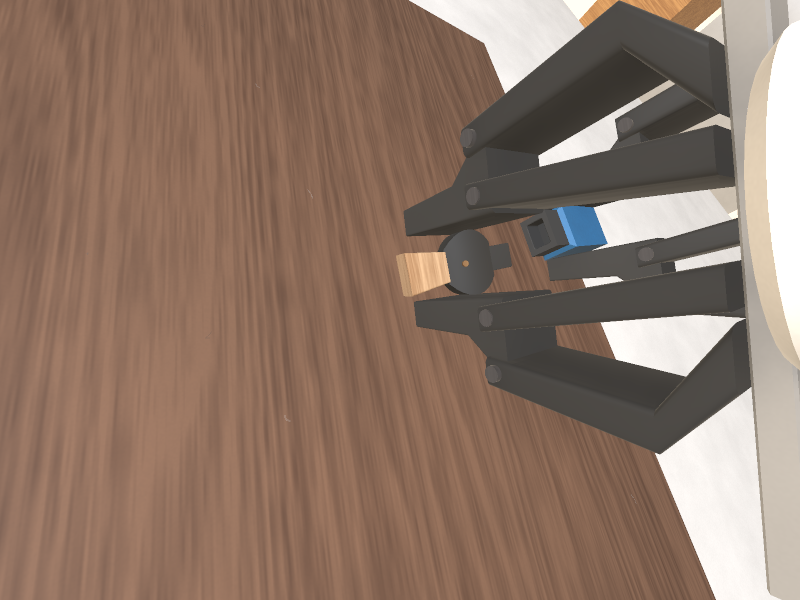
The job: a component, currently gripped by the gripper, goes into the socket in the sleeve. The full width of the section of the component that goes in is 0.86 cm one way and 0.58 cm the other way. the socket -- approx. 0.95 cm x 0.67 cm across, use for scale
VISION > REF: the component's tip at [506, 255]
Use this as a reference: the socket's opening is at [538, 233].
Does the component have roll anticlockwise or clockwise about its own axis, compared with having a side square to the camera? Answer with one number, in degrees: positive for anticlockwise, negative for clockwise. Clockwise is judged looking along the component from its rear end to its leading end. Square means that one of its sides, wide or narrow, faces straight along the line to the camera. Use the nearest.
-1
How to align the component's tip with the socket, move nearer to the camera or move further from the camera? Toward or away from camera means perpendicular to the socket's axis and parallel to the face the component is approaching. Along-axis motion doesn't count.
nearer
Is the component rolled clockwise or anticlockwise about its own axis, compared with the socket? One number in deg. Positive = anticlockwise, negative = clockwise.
-15
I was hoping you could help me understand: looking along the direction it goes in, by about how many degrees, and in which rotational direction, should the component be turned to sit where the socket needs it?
15° counterclockwise
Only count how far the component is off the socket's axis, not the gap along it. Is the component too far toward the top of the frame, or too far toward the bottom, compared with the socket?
Too far toward the bottom
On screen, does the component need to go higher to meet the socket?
Yes
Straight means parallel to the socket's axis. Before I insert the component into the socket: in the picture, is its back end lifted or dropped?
Dropped
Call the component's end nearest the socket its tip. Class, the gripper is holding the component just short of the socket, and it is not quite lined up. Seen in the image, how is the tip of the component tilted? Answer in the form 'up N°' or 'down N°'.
up 6°
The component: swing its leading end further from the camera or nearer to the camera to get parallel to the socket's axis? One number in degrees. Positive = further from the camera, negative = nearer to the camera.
24
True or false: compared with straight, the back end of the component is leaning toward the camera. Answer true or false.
false
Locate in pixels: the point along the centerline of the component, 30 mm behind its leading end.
[429, 270]
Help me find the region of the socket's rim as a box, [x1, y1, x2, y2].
[526, 217, 550, 249]
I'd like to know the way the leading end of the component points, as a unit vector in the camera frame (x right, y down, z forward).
[0.95, -0.20, 0.25]
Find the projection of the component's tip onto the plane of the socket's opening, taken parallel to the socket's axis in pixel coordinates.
[524, 253]
